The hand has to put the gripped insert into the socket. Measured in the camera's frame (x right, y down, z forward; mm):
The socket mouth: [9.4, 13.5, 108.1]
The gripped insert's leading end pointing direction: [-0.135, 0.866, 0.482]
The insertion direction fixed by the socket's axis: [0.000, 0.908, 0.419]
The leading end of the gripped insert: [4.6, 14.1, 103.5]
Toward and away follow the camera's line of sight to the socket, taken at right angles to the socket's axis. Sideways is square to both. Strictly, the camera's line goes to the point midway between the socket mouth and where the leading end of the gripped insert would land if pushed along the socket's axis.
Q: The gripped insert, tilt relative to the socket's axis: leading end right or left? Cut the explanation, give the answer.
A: left

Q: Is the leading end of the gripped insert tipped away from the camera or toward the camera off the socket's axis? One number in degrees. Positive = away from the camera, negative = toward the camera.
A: 4

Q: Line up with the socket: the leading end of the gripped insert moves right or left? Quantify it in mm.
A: 4 mm right

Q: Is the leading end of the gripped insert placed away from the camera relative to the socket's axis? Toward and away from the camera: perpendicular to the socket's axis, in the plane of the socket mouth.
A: no
